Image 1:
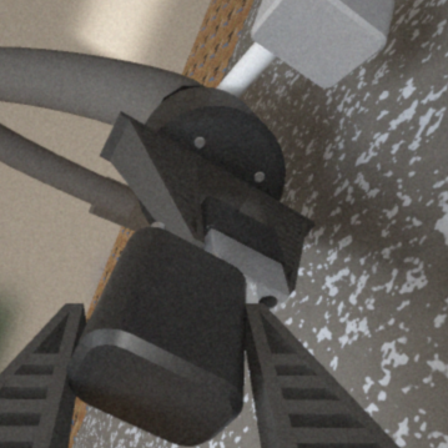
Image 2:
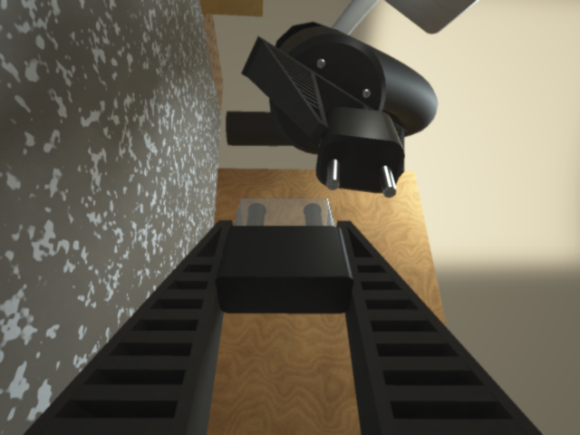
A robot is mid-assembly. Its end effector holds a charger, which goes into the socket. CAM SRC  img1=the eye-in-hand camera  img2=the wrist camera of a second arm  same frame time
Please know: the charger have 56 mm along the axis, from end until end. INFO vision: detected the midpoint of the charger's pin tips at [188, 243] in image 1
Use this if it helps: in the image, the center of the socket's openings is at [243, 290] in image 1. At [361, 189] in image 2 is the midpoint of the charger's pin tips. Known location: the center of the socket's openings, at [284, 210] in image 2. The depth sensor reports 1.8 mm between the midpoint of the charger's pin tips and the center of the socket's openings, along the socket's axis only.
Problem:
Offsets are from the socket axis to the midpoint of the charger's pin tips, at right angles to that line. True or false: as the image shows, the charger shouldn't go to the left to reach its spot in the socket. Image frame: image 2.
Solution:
False

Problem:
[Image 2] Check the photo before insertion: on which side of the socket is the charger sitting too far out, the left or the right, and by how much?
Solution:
The right, 26.5 mm

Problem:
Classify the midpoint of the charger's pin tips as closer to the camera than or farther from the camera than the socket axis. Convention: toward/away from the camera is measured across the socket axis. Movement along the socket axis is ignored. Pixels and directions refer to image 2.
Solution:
Closer

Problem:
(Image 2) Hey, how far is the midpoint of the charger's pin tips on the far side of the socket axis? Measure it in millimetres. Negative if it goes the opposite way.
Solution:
-1.7

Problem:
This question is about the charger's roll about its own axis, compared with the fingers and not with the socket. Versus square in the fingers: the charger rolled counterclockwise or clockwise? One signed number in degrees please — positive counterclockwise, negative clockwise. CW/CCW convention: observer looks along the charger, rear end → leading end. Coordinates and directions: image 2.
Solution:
-26.6

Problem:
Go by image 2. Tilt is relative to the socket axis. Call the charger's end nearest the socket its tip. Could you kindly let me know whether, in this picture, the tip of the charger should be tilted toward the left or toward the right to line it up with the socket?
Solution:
The tip should be tilted toward the right.

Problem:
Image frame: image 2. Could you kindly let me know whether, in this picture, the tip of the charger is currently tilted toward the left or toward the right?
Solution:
The tip is tilted toward the left.

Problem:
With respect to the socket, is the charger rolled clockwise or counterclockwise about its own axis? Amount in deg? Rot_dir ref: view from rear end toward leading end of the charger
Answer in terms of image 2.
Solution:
Counterclockwise, 3.7 degrees
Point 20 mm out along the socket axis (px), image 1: [250, 337]
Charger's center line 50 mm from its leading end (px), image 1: [155, 373]
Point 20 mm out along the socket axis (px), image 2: [284, 182]
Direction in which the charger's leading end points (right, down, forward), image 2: [-0.15, 0.57, -0.81]
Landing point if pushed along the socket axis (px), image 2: [362, 192]
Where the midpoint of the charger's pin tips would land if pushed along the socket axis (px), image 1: [188, 239]

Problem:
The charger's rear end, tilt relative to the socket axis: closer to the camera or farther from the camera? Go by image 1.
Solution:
Closer

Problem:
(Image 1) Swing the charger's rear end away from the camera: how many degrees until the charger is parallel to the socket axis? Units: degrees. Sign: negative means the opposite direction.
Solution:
5.3
